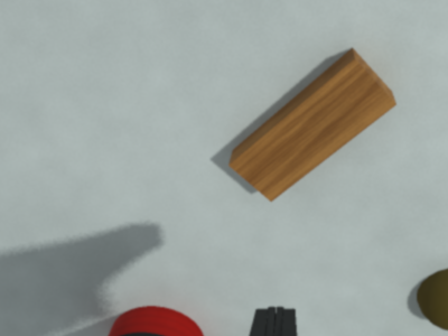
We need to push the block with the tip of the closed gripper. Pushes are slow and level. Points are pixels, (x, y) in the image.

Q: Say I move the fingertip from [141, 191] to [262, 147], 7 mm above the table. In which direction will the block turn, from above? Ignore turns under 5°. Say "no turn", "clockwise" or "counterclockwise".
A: no turn
